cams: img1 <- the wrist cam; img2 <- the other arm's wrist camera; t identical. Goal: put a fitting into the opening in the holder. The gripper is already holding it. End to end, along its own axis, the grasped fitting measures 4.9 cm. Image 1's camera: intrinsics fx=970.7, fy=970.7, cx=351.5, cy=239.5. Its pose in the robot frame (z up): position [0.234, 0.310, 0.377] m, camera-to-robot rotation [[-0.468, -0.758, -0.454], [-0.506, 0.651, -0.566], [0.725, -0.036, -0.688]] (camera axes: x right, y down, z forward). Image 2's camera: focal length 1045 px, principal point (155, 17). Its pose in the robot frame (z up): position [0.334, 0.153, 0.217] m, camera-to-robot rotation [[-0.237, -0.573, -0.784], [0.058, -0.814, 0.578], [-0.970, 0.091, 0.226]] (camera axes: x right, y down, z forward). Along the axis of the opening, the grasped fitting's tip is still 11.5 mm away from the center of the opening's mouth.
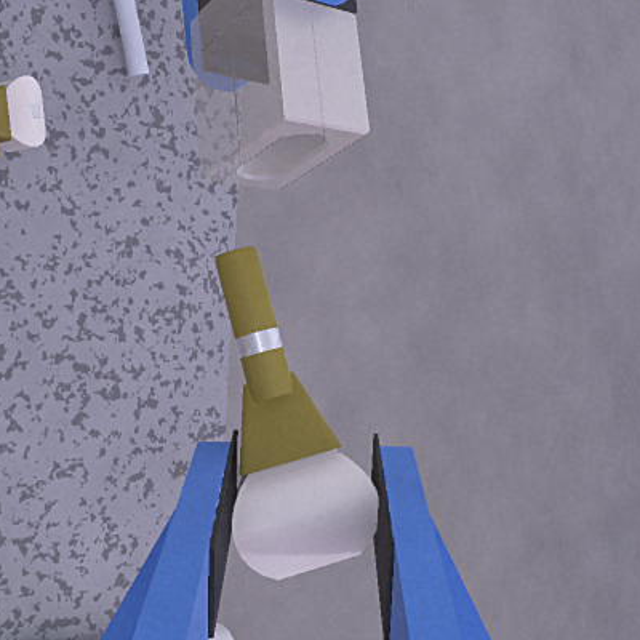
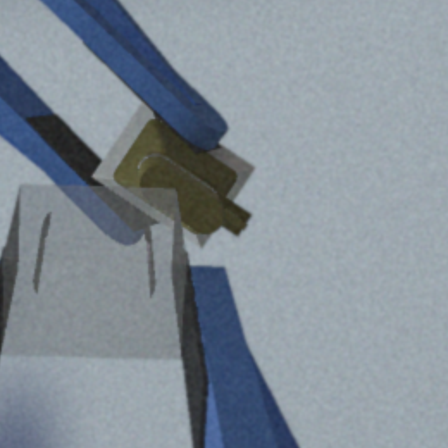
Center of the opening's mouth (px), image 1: (282, 158)

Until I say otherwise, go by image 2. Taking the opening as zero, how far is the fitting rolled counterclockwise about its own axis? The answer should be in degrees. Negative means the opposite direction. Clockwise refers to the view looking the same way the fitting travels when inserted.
+31

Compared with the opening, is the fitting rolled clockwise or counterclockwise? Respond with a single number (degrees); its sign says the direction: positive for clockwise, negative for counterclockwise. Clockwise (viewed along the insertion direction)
-31

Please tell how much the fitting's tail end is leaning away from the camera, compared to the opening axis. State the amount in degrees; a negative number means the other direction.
+13

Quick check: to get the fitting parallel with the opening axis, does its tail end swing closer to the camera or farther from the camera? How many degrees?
13° closer

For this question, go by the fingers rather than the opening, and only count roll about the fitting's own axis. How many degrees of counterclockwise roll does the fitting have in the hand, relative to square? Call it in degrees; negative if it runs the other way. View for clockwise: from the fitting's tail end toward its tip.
-3
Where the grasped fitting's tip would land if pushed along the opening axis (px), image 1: (230, 189)
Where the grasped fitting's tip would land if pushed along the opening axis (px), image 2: (186, 225)
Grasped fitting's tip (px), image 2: (181, 199)
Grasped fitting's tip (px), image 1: (235, 256)
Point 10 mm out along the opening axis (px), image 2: (97, 204)
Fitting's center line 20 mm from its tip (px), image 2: (177, 184)
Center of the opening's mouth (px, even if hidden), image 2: (96, 227)
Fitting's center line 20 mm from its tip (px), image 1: (267, 377)
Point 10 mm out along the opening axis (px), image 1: (288, 220)

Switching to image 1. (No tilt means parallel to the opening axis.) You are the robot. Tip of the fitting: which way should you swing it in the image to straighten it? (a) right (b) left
a
